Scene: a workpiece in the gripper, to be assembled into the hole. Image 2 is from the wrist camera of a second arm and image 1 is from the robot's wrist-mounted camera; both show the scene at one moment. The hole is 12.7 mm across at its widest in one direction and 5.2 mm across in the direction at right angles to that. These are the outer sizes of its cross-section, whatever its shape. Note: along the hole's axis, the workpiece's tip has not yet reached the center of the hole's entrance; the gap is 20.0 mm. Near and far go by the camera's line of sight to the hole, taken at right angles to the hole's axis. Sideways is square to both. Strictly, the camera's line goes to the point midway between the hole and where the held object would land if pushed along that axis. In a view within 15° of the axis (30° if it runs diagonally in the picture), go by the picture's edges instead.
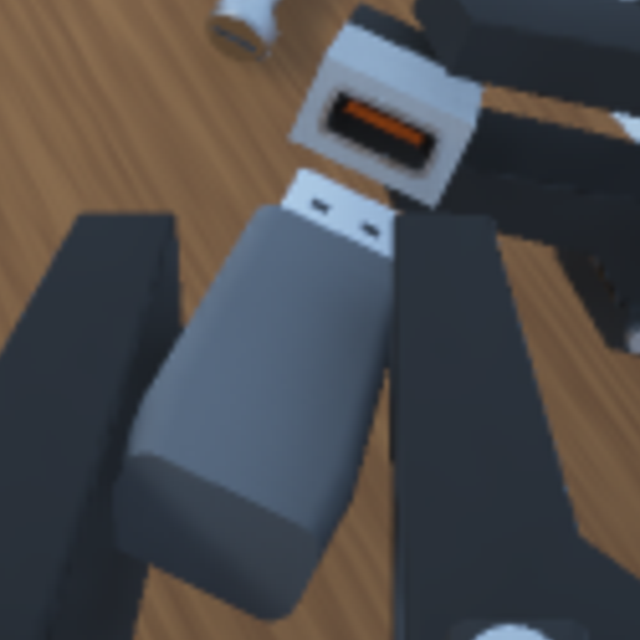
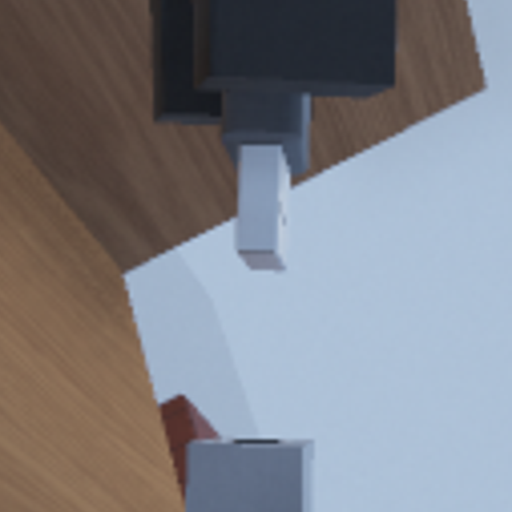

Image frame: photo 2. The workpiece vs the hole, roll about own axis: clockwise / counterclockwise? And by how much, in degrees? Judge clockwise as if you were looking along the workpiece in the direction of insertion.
0.0°

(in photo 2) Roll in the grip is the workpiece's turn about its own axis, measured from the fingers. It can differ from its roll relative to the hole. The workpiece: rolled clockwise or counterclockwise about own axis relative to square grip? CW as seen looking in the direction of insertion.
clockwise

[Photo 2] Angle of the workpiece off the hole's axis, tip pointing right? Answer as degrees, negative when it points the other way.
-0.4
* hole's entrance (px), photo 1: [380, 132]
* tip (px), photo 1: [347, 210]
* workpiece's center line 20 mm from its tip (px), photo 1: [301, 319]
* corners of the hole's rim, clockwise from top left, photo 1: [339, 90], [439, 137], [420, 174], [322, 127]
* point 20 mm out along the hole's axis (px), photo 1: [347, 210]
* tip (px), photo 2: [262, 262]
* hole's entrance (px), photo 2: [256, 441]
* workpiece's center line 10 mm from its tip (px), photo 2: [265, 175]
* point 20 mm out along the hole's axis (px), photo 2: [262, 262]
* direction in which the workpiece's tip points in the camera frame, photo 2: [-0.03, 1.00, -0.09]
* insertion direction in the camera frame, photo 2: [-0.02, 1.00, -0.09]
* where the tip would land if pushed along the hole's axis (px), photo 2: [257, 441]
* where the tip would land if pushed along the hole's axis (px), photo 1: [380, 132]

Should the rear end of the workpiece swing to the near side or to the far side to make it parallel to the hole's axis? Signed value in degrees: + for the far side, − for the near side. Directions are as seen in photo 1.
0.4

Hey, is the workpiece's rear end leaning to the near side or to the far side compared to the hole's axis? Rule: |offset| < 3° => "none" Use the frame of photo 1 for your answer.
none
